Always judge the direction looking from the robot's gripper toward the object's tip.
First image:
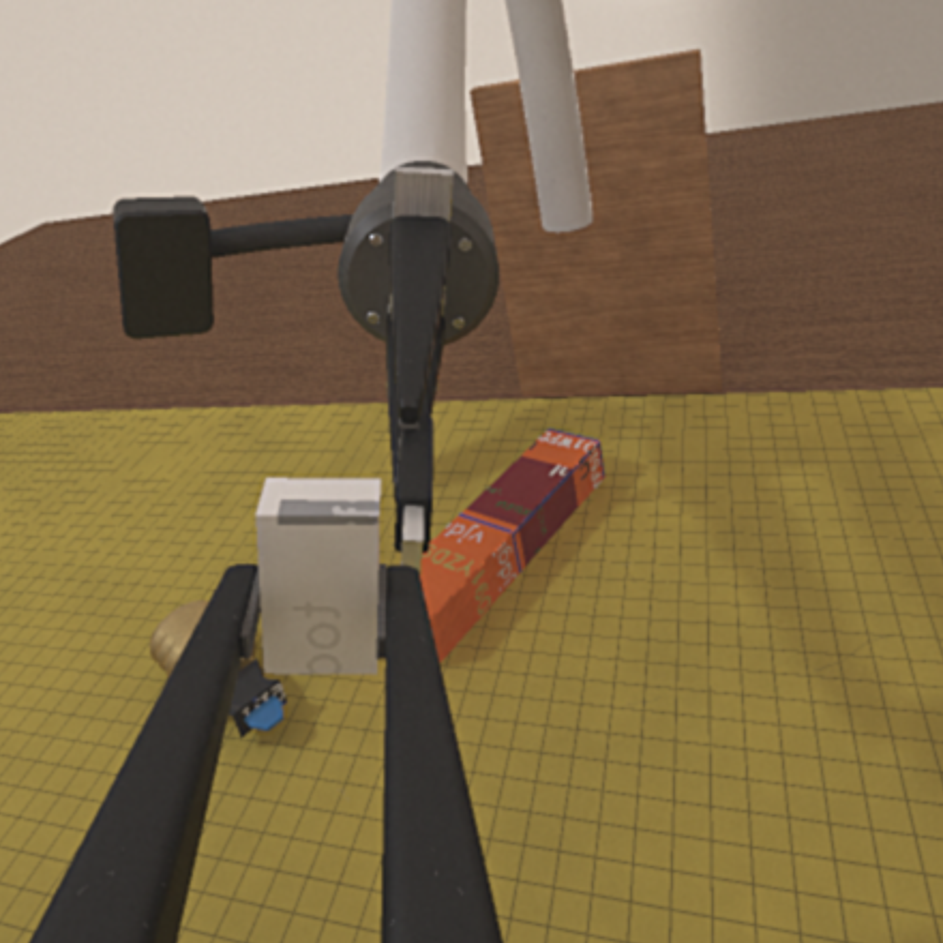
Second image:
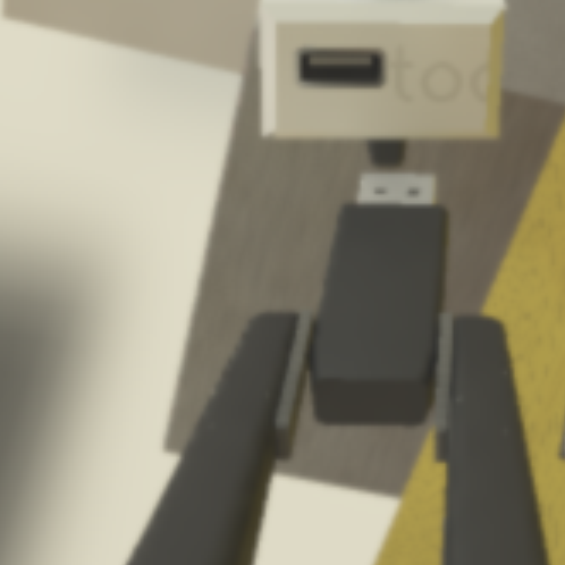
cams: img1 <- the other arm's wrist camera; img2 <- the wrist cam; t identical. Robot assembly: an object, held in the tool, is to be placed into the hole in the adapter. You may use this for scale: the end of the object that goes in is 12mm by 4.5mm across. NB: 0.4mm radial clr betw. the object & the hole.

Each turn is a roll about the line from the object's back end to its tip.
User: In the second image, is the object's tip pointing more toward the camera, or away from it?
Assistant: Away
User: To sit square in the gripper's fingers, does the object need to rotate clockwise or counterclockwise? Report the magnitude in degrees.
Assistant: 0°
